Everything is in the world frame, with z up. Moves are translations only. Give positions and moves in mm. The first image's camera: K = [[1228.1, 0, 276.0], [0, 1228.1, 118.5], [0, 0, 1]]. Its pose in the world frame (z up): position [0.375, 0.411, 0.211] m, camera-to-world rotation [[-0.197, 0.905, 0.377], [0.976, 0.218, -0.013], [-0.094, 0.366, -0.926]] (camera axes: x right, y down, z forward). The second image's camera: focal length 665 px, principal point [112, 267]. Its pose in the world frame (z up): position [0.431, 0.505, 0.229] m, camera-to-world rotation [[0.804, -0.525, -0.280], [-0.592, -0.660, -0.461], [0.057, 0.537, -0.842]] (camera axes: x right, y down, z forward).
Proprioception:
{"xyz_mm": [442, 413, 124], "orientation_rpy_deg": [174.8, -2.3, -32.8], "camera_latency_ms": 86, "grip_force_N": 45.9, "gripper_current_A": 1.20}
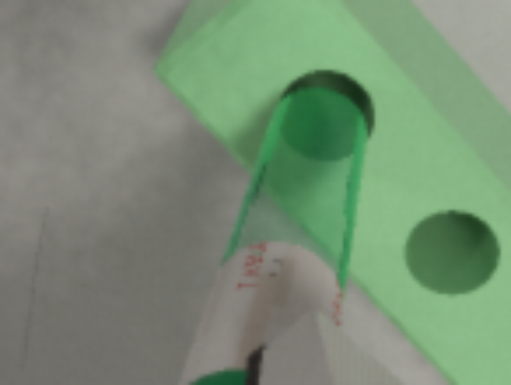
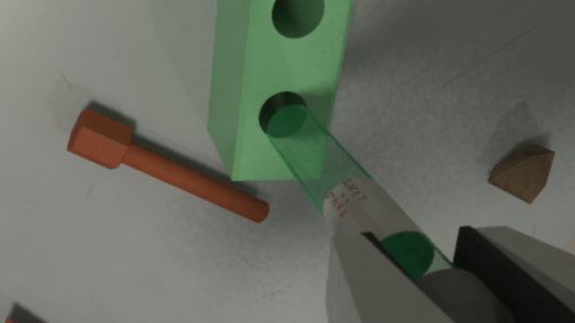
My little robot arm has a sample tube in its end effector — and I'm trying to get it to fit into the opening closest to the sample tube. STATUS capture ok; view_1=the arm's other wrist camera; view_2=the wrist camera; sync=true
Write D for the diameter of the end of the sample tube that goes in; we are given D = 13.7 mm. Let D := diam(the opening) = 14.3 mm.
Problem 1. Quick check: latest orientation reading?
[174.8, -2.3, -32.8]
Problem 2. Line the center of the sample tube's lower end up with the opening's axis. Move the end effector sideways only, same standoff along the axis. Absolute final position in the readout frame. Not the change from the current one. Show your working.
Now at [442, 413, 124]
Move by [0, 1, 0]
x: 442 + 0 = 442
y: 413 + 1 = 414
z: 124 + 0 = 124
So: [442, 414, 124]
